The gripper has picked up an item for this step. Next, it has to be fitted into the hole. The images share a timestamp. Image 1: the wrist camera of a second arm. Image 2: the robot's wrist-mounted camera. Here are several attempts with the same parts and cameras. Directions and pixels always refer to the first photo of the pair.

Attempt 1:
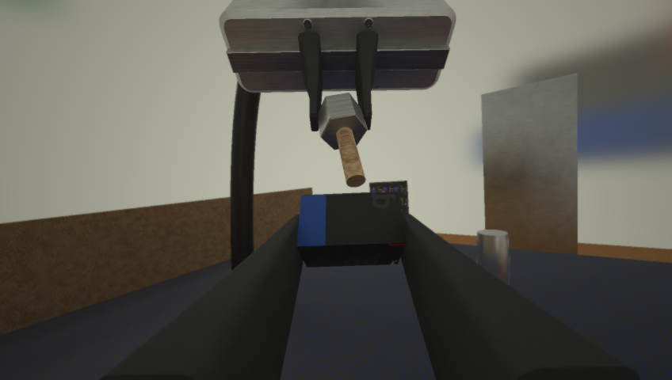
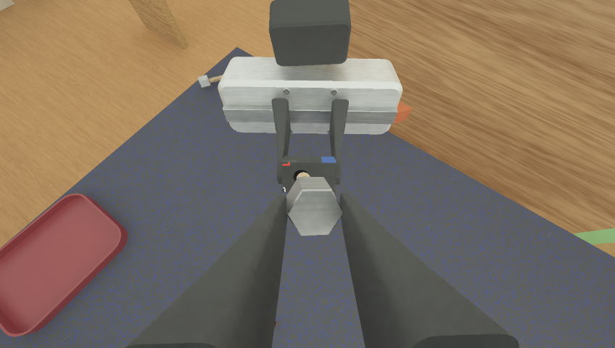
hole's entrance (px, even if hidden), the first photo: (361, 205)
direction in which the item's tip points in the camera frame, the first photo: [0.16, 0.81, -0.57]
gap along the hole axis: 9.2 mm

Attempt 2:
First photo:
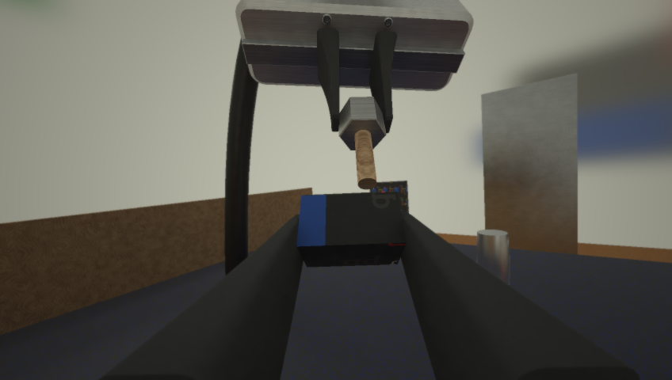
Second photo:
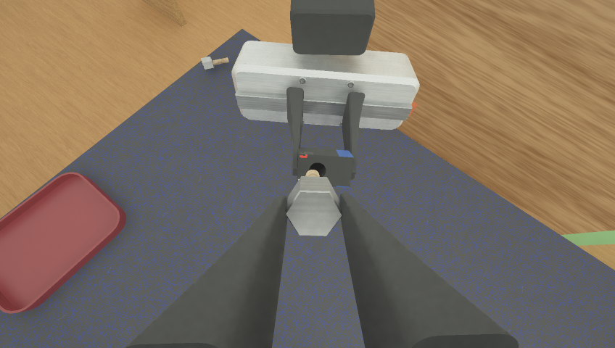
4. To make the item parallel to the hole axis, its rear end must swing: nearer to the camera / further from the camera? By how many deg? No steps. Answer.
0.0°
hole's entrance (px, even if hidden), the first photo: (361, 205)
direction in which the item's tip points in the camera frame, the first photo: [0.02, 0.82, -0.57]
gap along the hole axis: 9.6 mm

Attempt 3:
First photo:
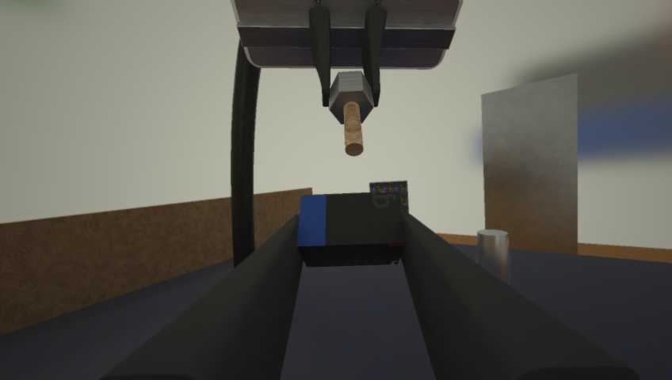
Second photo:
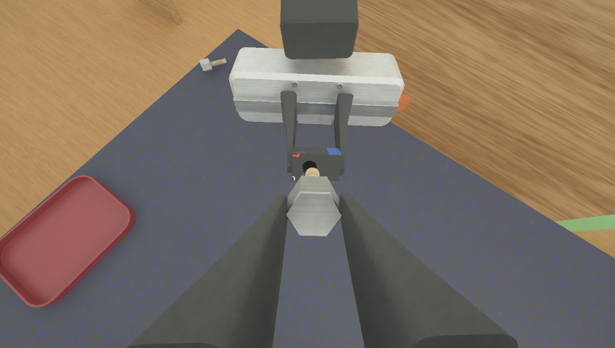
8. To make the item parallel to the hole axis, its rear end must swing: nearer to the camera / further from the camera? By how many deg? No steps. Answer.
nearer, 0.4°
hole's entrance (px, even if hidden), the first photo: (361, 205)
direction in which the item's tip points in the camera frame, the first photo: [0.02, 0.82, -0.57]
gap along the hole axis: 23.3 mm
